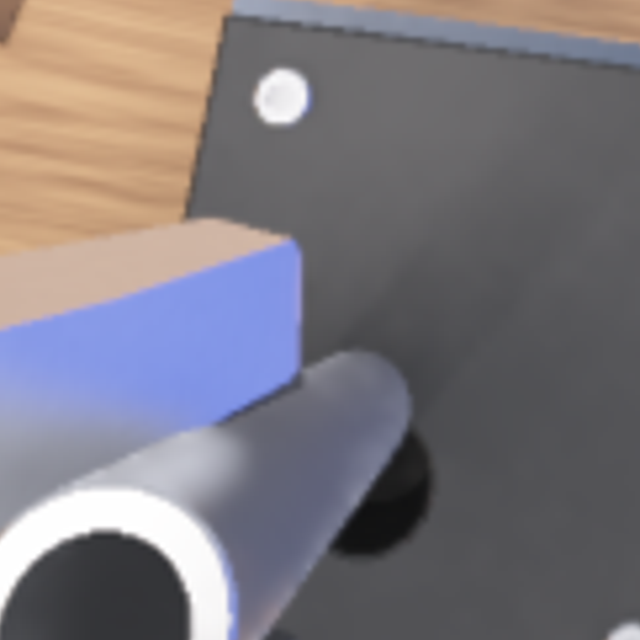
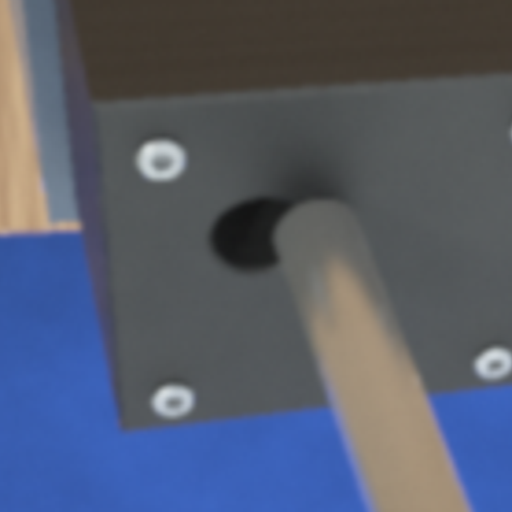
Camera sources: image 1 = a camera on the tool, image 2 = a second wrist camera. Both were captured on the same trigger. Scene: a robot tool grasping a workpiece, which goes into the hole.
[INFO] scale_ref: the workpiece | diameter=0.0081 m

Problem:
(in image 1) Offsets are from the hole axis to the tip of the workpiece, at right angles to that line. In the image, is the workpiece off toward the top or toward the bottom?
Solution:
Top

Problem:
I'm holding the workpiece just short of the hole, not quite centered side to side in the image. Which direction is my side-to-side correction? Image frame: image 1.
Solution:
Rightward.

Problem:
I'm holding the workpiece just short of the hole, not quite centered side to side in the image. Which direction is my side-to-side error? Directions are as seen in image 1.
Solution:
Leftward.

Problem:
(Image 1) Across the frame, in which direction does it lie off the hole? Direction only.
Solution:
left

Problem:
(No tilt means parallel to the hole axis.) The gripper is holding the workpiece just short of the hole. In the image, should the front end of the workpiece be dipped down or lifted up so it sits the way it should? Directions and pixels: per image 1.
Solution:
up
